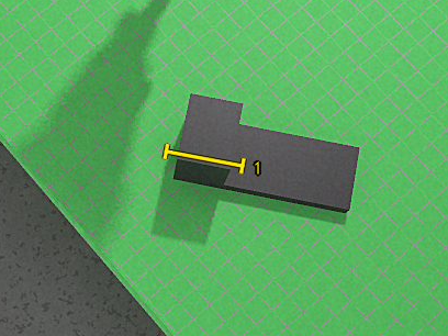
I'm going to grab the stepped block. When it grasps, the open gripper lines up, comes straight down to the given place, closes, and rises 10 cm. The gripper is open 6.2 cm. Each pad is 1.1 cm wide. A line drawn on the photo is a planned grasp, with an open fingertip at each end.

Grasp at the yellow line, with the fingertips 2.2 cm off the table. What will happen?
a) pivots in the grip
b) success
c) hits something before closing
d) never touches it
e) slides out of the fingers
b
